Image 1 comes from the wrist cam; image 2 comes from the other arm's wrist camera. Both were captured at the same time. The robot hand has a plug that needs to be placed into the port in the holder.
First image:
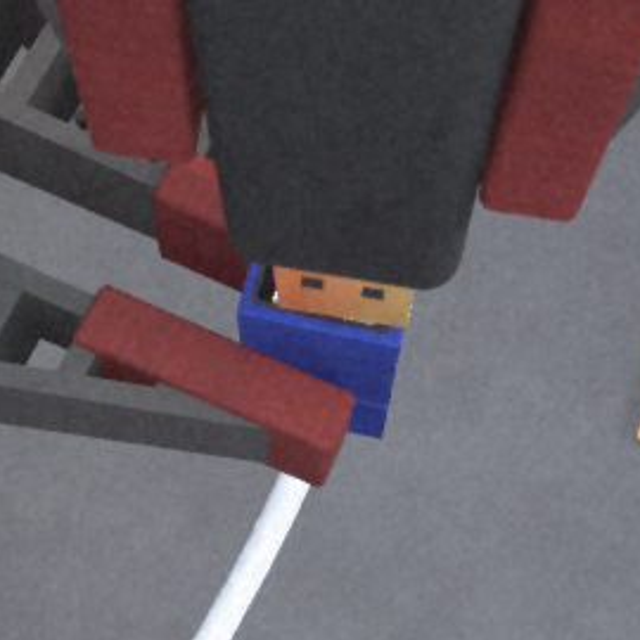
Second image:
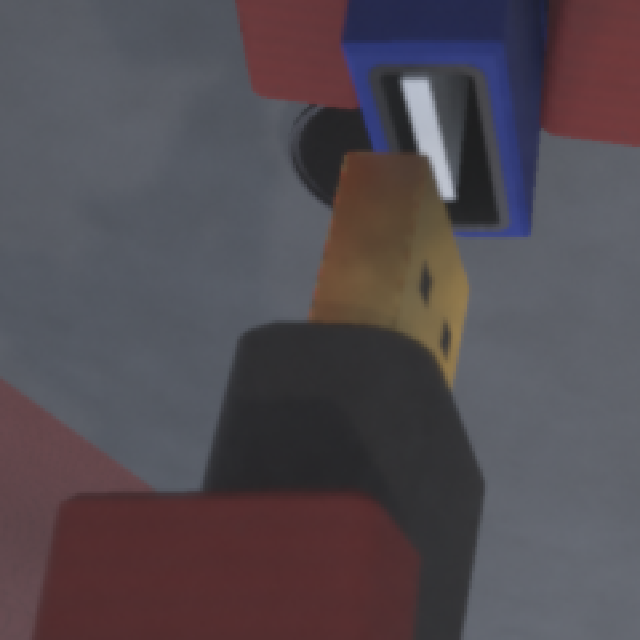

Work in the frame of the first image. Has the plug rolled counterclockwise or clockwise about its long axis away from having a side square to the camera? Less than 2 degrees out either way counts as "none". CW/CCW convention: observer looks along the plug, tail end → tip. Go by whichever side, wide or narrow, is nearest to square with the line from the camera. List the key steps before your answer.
Across its tip, its midline runs from (280, 285) to (410, 307)
Square to the camera, that would run from (279, 293) to (411, 299)
So it's rolled about 8° clockwise
Answer: Clockwise
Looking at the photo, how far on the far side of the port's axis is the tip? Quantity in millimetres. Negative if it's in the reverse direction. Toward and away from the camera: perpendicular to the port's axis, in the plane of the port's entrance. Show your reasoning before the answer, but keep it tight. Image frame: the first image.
The first image: tip at (345, 296), port at (327, 291)
The second image: tip at (412, 223), port at (444, 155)
Let g be the gap along the axis, d the offset away from the first image's camera, and s the offset to the right in the first image
s ≈ 1.8 mm
In the first image it looks -0.3 mm out along the axis: 0.5 g + 0.86 d - 0.01 s = -0.3
In the second image it looks 3.8 mm out along the axis: 0.79 g - 0.23 d + 0.57 s = 3.8
Solving: g = 2.9 mm, d = -2.0 mm
Answer: -2.0
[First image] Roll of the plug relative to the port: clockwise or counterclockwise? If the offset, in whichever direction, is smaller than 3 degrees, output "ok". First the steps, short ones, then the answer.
Across its tip, its midline runs from (280, 285) to (410, 307)
Matched to the port, that would run from (281, 282) to (410, 309)
So it's rolled about 2° counterclockwise
Answer: ok
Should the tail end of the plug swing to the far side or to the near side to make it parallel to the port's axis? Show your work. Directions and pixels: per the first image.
Tip at (345, 296)
30 mm back along its center line: (351, 69)
If it were straight, that would be at (365, 52)
The difference has a component of 17.8 px to the near side
At about 13.32 px/mm, that's 17.8 / 13.32 = 1.3 mm
Its tail end leans asin(1.3 / 30) = 2° that way, so its tip points to the far side
Answer: Far side
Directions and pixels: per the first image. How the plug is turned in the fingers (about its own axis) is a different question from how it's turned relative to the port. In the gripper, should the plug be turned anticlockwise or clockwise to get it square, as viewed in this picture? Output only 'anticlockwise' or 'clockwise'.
anticlockwise
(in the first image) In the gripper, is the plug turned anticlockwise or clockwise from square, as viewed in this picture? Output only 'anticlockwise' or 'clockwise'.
clockwise
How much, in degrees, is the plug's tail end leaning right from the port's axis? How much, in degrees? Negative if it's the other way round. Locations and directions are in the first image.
-2
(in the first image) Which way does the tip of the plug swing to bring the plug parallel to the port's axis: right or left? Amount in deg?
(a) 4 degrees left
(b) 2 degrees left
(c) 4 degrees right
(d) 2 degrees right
b
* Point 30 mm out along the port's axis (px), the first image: (337, 56)
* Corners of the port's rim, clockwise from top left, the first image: (268, 255), (395, 283), (386, 327), (257, 299)
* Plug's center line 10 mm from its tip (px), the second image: (381, 381)
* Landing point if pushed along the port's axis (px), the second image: (418, 179)
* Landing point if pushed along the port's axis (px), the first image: (344, 312)
